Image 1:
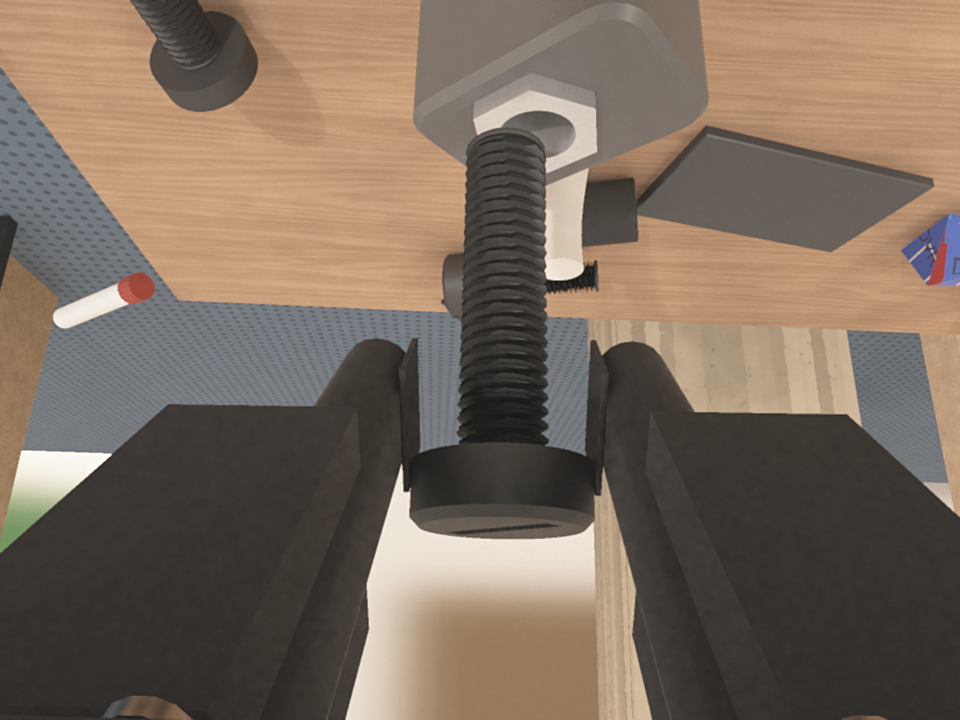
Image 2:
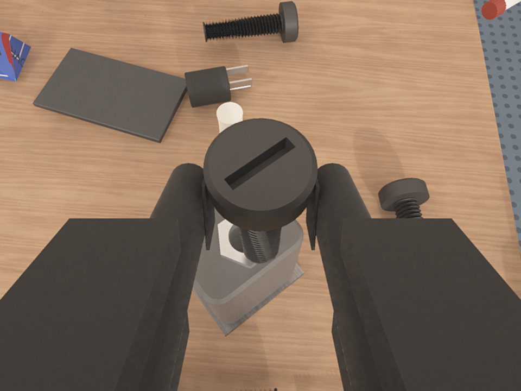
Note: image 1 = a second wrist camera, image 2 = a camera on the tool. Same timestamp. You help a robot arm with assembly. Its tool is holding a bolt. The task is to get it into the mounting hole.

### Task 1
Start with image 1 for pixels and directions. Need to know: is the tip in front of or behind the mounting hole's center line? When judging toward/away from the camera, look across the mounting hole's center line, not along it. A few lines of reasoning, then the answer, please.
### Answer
Image 1: tip at (506, 150), mounting hole at (536, 136)
Image 2: tip at (260, 246), mounting hole at (246, 235)
Let g be the gap along the axis, d the offset away from image 1's camera, and s the offset to the right in image 1
s ≈ -6.3 mm
In image 1 it looks 2.6 mm out along the axis: 0.8 g + 0.6 d + 0.01 s = 2.6
In image 2 it looks -5.2 mm out along the axis: 0.32 g + 0.94 d + 0.08 s = -5.2
Solving: g = 9.5 mm, d = -8.2 mm
=> in front
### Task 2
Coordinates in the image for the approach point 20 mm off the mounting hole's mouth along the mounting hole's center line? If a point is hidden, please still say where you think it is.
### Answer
(537, 218)
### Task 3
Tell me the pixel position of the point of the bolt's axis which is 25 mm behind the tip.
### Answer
(504, 263)
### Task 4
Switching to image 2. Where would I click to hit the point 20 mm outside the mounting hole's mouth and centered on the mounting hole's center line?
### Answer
(244, 220)
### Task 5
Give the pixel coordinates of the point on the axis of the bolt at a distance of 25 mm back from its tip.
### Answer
(260, 226)
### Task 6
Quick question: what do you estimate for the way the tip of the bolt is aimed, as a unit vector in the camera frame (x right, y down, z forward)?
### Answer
[0.00, 0.41, 0.91]
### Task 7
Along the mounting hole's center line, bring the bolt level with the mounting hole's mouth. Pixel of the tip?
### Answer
(260, 253)
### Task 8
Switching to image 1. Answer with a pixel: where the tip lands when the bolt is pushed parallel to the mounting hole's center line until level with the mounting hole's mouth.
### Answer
(506, 110)
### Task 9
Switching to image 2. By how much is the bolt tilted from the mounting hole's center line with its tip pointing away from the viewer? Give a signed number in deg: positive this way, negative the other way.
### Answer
0
